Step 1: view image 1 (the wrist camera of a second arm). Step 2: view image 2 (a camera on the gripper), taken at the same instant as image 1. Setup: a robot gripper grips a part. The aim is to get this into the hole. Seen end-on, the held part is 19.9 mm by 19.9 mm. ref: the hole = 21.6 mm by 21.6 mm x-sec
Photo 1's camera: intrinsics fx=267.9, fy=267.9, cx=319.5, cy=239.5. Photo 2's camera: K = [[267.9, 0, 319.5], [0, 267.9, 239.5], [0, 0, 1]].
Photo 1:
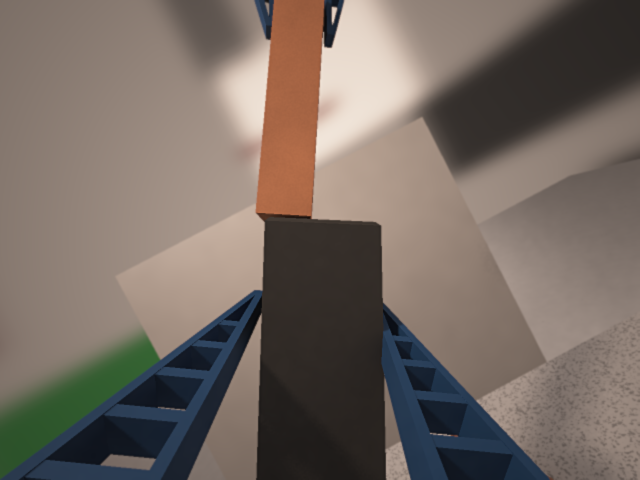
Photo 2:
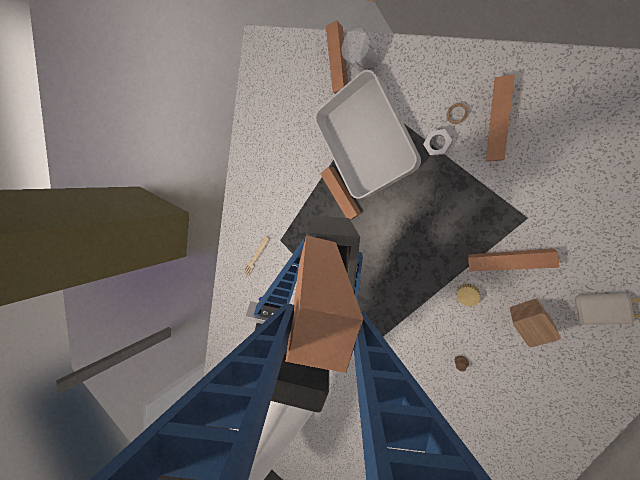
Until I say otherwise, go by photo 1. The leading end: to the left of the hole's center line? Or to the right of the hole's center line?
Left
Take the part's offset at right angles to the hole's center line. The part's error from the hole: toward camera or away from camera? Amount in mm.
Away from camera, 4 mm.
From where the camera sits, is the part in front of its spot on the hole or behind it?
behind
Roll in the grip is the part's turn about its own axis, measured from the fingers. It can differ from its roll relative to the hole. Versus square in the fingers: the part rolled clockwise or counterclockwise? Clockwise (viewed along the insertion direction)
Clockwise
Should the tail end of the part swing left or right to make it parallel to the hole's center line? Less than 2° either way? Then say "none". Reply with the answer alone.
Left
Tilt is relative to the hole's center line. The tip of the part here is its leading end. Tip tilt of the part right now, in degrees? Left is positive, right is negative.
+3°
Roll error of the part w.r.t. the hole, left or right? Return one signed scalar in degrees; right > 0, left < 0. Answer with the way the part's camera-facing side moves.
-9
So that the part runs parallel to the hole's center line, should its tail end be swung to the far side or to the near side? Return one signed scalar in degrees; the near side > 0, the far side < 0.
0
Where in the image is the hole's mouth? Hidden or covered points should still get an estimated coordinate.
(315, 229)
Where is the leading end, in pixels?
(285, 220)
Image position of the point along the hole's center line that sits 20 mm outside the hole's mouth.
(316, 179)
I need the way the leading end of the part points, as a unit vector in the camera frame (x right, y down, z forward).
[-0.06, 0.99, -0.13]
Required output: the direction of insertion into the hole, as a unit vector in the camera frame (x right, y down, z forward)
[-0.01, 0.99, -0.12]
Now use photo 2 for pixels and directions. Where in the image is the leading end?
(317, 253)
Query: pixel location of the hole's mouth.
(333, 260)
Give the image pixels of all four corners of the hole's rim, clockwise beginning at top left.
(318, 243), (350, 246), (347, 276), (316, 274)
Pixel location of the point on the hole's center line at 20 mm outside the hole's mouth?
(334, 270)
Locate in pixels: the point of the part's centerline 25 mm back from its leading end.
(318, 265)
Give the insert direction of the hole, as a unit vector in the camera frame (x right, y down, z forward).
[0.02, -0.23, 0.97]
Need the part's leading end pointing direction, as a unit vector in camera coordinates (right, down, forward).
[-0.03, -0.23, 0.97]
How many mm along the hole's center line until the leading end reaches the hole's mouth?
4 mm
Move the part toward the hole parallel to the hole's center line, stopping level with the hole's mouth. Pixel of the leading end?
(317, 251)
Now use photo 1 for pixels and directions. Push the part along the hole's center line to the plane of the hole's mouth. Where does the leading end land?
(285, 230)
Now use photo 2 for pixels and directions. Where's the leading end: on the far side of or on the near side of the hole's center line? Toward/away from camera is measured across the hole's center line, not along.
Near side
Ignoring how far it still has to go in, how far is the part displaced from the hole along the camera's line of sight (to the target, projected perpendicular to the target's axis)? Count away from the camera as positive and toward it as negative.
-6 mm
